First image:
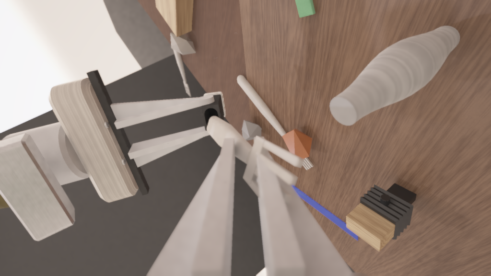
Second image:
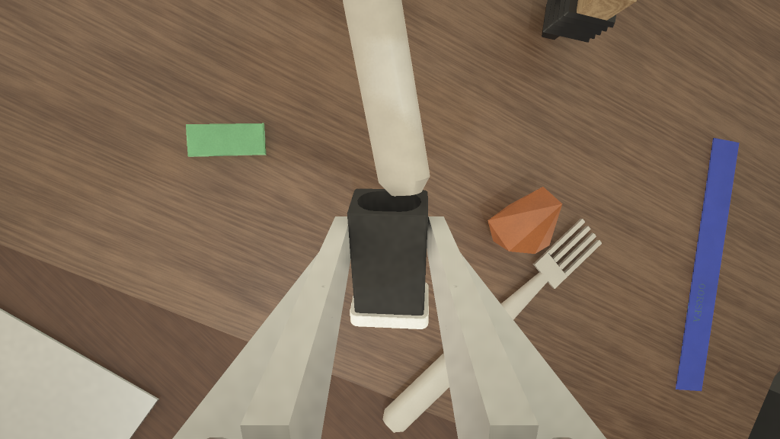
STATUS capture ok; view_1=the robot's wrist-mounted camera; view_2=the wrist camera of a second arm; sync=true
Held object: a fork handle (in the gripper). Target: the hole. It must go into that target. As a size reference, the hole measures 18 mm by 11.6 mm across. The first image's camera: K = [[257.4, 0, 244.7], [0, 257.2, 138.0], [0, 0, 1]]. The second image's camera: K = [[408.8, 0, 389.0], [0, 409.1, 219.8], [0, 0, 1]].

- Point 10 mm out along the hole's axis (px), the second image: (388, 168)
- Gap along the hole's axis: 2.7 mm
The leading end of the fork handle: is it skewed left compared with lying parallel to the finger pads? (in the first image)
Yes
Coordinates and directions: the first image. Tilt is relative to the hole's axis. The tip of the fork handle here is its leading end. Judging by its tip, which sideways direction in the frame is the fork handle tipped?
Left
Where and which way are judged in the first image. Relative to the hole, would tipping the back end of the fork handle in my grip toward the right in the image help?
No
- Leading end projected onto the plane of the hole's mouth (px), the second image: (406, 201)
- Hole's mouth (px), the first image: (211, 118)
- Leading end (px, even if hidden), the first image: (212, 124)
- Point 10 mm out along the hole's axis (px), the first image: (210, 122)
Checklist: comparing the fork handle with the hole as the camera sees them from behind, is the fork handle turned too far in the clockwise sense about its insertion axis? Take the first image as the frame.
Yes
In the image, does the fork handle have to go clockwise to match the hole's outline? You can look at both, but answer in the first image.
No.
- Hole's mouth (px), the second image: (389, 201)
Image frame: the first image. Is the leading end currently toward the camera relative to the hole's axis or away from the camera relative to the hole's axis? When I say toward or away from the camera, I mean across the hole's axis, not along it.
Away
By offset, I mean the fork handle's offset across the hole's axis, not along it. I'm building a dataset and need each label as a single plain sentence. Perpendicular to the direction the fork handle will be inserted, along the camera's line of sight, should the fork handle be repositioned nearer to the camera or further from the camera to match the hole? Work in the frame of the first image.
It should be repositioned nearer to the camera.
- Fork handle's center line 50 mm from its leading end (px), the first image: (223, 133)
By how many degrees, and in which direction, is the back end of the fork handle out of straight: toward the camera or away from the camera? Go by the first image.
16.1°, toward the camera
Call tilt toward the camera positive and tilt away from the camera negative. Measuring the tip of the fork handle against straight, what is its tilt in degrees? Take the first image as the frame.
-16.1°
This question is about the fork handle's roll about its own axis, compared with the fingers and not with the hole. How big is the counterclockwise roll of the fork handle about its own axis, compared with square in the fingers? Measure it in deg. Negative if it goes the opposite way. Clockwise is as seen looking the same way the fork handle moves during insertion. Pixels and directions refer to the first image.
-19.7
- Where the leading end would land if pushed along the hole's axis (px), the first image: (212, 123)
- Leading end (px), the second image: (406, 193)
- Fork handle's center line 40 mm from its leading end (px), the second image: (378, 40)
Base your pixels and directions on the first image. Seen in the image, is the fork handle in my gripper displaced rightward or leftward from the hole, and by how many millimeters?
Rightward, 1.8 mm
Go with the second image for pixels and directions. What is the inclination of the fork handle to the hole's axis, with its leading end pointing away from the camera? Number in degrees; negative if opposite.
-15.5
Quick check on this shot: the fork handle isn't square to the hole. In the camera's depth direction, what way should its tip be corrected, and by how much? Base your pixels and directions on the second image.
Away from the camera, 15.5°
